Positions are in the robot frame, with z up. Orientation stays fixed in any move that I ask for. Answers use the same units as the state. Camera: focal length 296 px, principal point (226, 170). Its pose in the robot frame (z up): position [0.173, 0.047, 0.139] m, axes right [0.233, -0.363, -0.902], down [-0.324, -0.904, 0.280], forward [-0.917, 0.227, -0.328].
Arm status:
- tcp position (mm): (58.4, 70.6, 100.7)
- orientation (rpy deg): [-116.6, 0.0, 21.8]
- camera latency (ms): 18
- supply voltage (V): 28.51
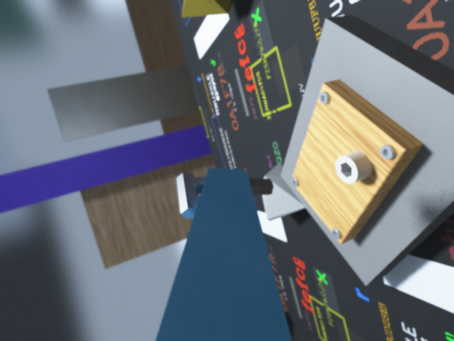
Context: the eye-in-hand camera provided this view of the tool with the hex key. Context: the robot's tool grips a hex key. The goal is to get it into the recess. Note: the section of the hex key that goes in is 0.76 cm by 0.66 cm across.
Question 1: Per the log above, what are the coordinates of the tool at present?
(58.4, 70.6, 100.7)
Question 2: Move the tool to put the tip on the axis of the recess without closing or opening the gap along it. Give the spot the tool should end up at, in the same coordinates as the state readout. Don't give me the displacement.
(54.9, 66.7, 100.7)
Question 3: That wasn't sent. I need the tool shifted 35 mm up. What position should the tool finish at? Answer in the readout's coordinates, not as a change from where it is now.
(58.4, 70.6, 135.7)
